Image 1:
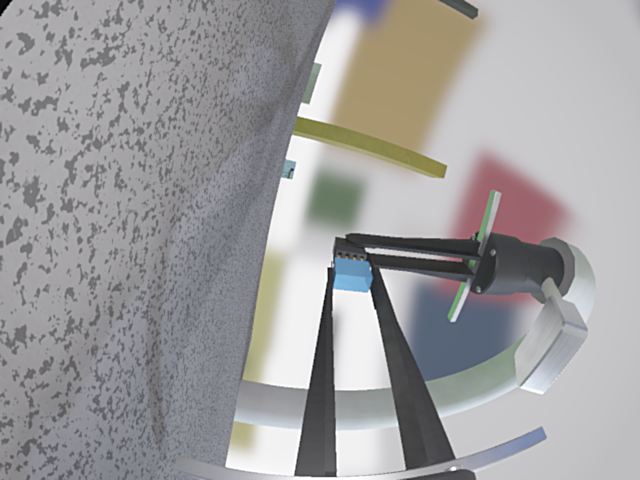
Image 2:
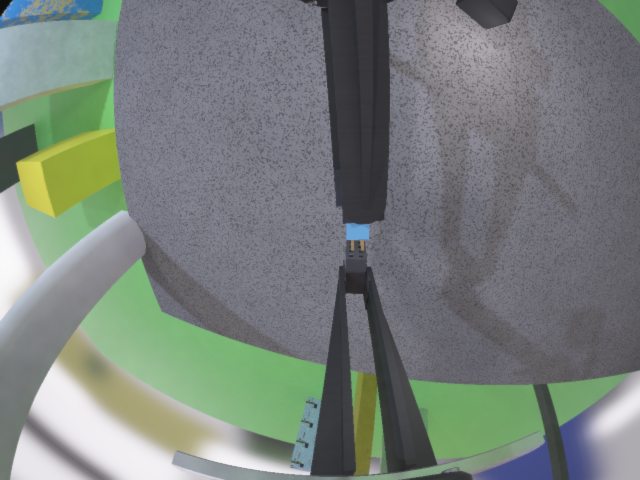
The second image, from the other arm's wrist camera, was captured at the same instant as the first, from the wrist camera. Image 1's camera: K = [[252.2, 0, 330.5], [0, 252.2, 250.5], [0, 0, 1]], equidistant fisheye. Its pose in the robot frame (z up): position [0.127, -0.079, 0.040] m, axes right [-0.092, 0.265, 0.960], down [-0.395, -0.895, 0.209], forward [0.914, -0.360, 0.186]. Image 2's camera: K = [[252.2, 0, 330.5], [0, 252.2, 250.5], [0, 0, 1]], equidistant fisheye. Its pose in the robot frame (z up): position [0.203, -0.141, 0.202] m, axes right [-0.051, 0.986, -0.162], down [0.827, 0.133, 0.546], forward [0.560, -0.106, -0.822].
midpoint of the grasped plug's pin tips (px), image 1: (349, 261)
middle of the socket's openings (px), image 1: (350, 259)
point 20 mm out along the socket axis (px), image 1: (352, 274)
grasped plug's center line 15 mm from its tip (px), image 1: (351, 273)
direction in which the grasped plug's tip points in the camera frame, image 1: [-0.01, -0.48, 0.88]
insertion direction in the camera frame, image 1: [-0.01, -0.43, 0.90]
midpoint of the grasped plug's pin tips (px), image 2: (356, 242)
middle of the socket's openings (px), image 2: (356, 248)
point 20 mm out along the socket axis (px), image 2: (358, 214)
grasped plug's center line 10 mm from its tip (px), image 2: (356, 226)
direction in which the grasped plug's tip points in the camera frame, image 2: [0.05, 0.86, 0.50]
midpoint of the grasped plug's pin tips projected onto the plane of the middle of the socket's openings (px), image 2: (356, 247)
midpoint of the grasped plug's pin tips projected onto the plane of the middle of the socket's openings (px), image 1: (348, 258)
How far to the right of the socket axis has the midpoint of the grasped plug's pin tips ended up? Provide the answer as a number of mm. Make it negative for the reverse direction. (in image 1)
-1
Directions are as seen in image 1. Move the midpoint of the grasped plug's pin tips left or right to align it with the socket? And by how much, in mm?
1 mm right
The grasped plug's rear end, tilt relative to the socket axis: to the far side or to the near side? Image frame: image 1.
far side
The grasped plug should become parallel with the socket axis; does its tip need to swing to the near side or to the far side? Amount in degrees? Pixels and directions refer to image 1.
3° to the far side
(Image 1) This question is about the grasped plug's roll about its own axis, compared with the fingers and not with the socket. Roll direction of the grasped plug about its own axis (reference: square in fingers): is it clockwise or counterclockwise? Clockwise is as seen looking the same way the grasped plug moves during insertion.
clockwise
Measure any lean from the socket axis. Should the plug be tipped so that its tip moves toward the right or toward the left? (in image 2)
Its tip should move toward the left.
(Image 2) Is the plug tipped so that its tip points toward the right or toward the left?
Its tip points toward the right.
